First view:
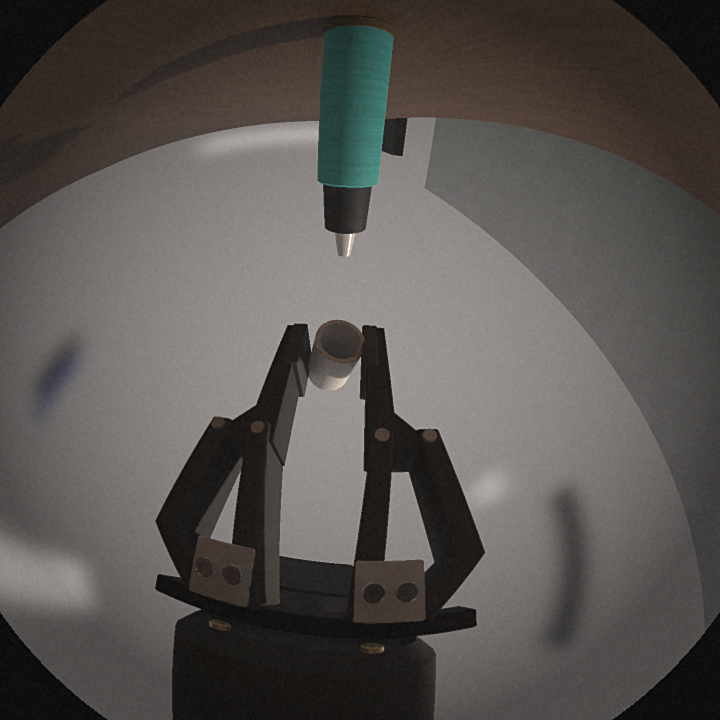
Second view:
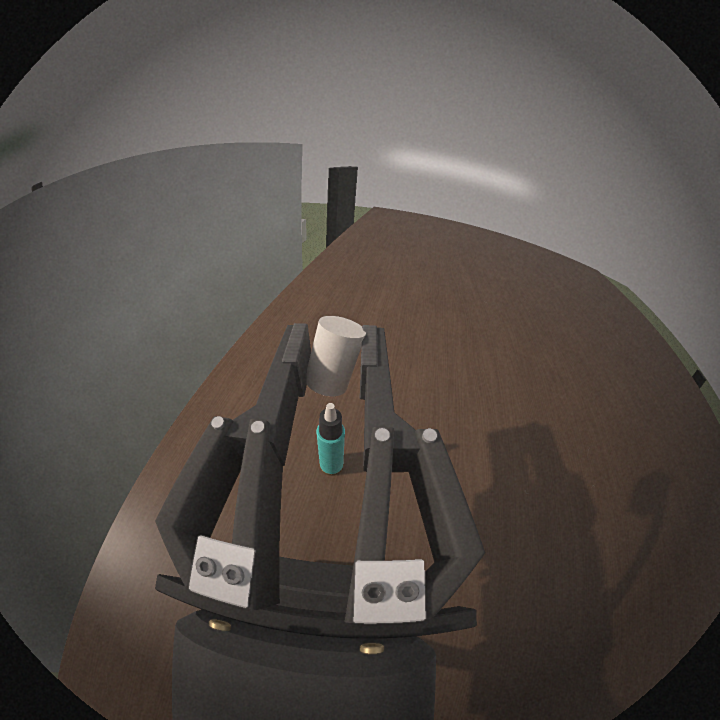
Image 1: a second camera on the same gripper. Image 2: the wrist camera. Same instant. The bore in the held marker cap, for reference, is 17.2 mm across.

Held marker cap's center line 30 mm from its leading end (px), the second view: (342, 327)
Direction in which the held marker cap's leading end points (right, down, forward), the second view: [-0.29, 0.84, 0.46]

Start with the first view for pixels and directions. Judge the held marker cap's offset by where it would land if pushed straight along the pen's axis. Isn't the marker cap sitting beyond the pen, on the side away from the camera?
No

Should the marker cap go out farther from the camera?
Yes
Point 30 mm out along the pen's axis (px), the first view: (341, 316)
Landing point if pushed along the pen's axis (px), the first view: (343, 269)

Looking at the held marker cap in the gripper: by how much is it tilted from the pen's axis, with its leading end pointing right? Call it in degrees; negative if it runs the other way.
12

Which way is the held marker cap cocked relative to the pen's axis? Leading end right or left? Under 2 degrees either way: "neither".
Right
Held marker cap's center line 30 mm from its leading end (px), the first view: (328, 370)
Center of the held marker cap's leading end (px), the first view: (340, 340)
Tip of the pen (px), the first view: (343, 253)

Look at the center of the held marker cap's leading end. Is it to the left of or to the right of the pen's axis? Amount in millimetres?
0.0 mm
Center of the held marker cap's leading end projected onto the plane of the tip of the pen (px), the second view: (327, 421)

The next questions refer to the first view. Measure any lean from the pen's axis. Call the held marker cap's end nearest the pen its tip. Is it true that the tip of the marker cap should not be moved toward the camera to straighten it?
Yes

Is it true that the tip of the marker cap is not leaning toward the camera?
No
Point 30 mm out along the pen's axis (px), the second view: (330, 370)
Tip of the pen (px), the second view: (330, 406)
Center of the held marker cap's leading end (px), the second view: (326, 382)
